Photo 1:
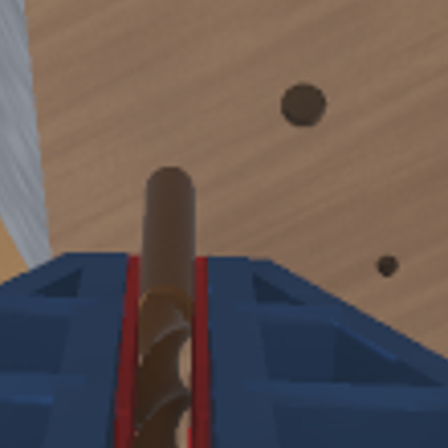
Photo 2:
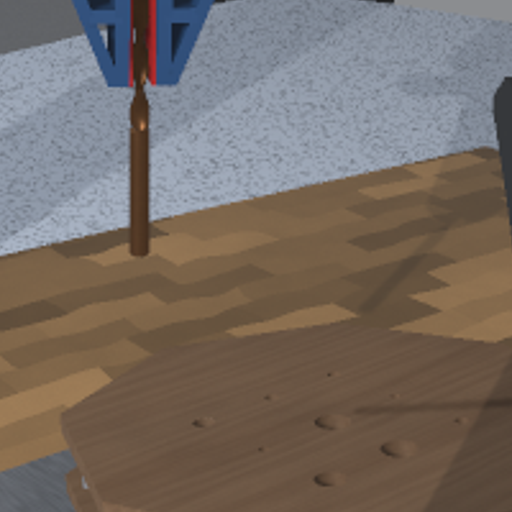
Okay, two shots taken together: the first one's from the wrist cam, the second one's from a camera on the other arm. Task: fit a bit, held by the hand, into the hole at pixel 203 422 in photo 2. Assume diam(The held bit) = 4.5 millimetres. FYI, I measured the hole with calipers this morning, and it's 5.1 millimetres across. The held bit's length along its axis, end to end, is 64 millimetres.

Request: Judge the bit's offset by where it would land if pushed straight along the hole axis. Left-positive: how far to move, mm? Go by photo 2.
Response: -12 mm
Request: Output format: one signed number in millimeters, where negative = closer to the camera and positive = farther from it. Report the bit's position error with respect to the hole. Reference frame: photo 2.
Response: -1
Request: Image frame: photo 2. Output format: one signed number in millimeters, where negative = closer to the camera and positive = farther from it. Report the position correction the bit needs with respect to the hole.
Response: 1
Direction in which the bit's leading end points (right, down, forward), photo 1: [0.03, -0.31, 0.95]
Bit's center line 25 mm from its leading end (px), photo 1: (166, 295)
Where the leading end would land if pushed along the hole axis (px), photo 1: (195, 100)
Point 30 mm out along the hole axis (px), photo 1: (304, 166)
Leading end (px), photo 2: (139, 254)
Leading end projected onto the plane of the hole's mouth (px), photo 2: (151, 428)
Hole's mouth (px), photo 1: (304, 105)
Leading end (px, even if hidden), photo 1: (170, 187)
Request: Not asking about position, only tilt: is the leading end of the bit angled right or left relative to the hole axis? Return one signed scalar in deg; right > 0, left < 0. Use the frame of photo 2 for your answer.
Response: -4
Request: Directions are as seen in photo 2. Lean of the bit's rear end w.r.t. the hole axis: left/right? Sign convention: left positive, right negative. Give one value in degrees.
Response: -4
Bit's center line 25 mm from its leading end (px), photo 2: (139, 144)
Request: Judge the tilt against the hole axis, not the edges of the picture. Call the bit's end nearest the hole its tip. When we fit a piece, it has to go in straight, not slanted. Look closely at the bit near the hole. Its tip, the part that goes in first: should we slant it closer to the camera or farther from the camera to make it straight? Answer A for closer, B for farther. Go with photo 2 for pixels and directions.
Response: A
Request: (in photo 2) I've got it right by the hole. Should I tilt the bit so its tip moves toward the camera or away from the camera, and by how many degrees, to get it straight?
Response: Tip toward the camera, 5°
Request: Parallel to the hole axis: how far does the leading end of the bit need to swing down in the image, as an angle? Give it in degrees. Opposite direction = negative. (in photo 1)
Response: 6
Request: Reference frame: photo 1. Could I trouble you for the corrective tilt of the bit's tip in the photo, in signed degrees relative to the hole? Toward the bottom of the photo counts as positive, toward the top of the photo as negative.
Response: +6°
